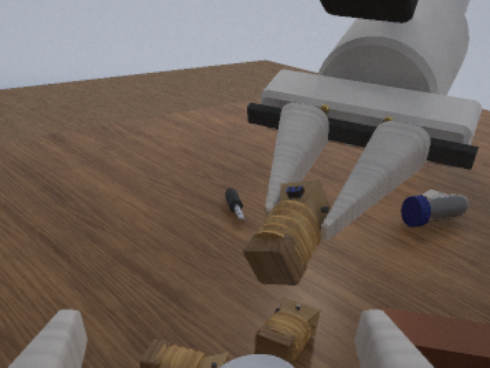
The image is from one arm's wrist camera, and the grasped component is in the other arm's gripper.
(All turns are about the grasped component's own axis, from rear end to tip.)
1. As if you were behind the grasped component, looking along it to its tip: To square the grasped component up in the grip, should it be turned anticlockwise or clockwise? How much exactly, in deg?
anticlockwise, 22°

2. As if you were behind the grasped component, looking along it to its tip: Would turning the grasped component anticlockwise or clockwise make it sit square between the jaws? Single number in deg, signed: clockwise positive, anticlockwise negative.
-22
